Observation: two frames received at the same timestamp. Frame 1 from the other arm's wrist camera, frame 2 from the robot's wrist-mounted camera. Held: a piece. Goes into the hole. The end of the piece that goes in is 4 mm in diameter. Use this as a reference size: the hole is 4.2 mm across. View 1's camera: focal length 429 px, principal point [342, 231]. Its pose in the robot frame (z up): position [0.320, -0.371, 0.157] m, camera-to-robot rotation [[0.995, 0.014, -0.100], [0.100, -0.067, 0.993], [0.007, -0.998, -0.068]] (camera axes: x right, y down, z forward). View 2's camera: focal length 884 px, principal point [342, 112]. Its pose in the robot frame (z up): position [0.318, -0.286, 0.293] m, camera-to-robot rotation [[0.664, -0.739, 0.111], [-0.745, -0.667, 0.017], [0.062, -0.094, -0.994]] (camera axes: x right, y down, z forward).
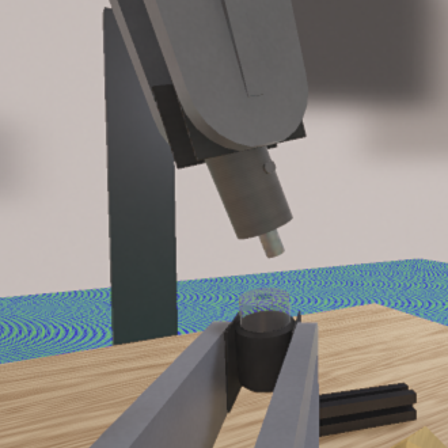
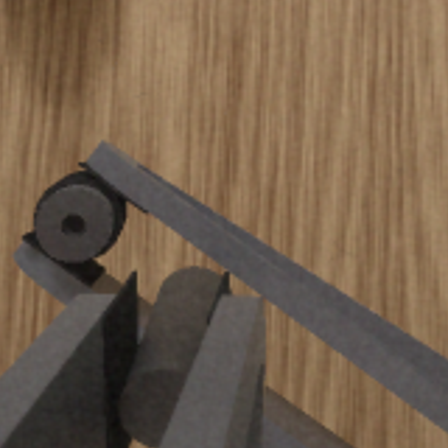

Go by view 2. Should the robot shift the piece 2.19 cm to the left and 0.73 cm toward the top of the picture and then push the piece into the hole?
No. Swing the piece's back end 8.6° to the right and 15.9° toward the top of the picture, pivoting on its tip. Then make that move, and push it straight in.
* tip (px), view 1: [276, 254]
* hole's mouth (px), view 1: [264, 296]
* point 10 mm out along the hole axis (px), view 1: [262, 260]
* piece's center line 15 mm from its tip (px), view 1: [248, 185]
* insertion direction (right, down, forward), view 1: [0.01, 0.97, 0.23]
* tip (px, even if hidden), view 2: [200, 282]
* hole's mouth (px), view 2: [73, 225]
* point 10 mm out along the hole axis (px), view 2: [66, 234]
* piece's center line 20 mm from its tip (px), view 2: [182, 349]
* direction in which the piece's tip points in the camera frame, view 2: [-0.02, -0.29, 0.96]
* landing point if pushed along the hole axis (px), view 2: [198, 262]
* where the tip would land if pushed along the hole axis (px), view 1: [279, 334]
